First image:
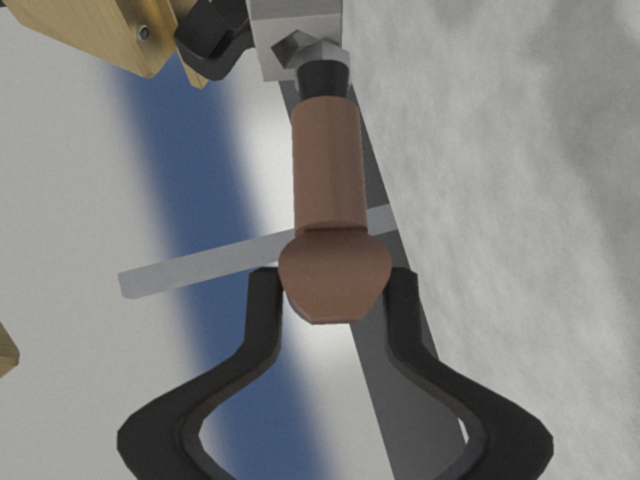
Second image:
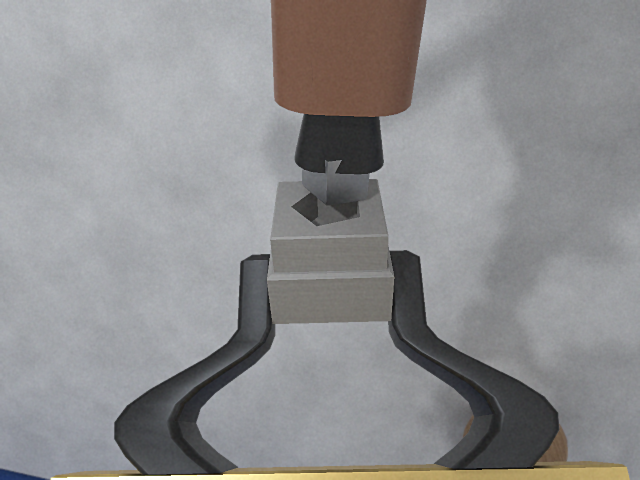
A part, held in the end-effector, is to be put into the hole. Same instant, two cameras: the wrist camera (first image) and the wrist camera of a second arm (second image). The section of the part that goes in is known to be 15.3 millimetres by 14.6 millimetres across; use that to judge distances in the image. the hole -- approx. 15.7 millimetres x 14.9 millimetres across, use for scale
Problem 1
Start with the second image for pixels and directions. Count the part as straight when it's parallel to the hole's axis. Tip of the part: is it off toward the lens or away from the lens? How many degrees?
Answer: Away from the lens, 2°
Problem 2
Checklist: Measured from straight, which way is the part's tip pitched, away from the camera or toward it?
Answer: The tip is pitched 2° away from the camera.
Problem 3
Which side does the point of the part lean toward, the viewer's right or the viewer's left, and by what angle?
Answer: The viewer's left, 4°
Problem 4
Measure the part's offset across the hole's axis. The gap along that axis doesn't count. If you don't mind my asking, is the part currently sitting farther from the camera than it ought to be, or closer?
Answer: farther
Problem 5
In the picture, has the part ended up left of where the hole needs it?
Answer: No
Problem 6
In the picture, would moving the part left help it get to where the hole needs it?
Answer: Yes
